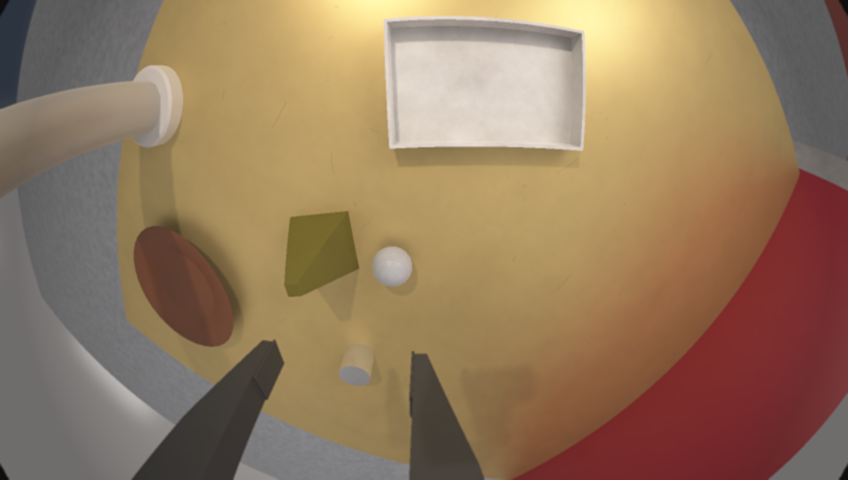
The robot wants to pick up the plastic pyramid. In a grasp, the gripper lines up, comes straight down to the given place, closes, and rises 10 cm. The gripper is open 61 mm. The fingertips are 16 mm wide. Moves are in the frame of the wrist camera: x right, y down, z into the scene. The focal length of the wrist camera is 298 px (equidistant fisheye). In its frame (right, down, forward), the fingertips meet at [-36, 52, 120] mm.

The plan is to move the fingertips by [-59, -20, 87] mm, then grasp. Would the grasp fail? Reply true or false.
false

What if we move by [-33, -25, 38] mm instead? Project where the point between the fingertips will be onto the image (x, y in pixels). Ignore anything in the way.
[302, 287]

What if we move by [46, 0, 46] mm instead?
[442, 330]
